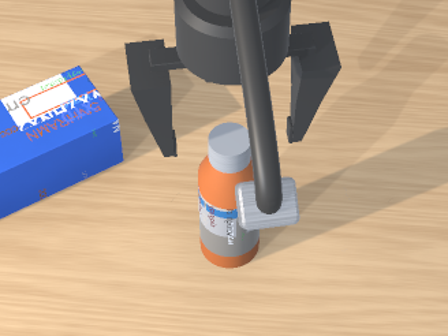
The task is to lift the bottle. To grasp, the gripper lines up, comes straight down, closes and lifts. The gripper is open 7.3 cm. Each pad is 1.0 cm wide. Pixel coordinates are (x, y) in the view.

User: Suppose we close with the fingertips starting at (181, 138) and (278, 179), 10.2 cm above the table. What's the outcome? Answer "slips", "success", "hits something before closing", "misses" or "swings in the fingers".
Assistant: success
